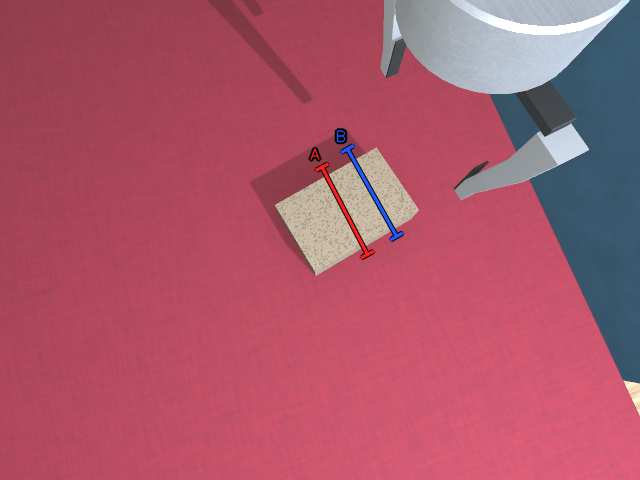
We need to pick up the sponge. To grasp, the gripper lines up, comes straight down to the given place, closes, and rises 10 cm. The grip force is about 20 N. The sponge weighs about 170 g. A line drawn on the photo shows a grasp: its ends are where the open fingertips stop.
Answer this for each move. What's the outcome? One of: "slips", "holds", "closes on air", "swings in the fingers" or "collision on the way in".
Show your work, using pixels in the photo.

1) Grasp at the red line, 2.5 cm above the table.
Open fingertips: (321, 167) and (367, 254)
Way in: clear.
The fingers overlap it by 0.4 cm from their tips.
Width at the pads: 6.8 cm
Once gripped, the pads press on it about 5° from head-on.
Weight: about 170 g
Center of mass: (345, 212), 0.2 cm horizontally from the middle of where it's gripped
The pads can hold that.
Answer: holds
